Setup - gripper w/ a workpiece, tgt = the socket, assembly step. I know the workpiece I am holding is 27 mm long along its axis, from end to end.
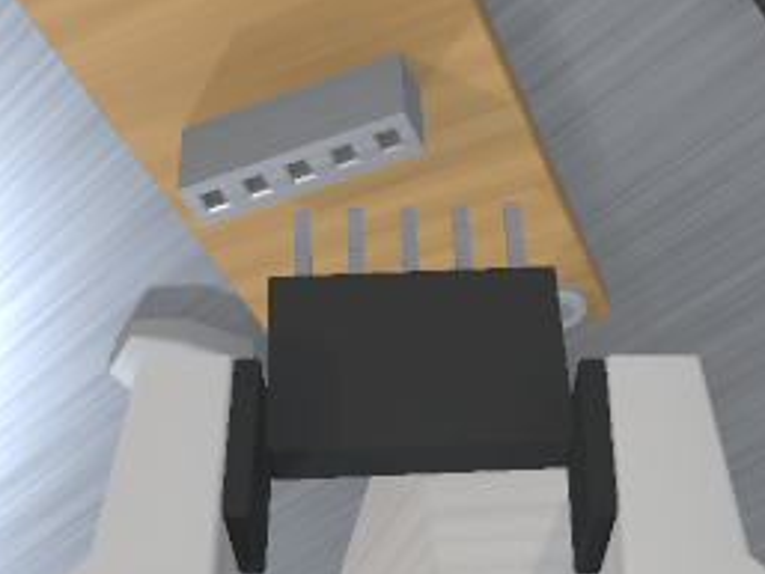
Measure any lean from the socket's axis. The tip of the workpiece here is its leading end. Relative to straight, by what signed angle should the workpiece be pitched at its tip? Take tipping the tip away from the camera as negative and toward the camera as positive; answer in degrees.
-9°
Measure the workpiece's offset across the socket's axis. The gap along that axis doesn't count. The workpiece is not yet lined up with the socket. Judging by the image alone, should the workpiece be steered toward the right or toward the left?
Toward the left
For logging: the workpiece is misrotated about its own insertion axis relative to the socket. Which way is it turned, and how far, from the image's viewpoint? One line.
clockwise 22 degrees
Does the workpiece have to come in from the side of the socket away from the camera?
No
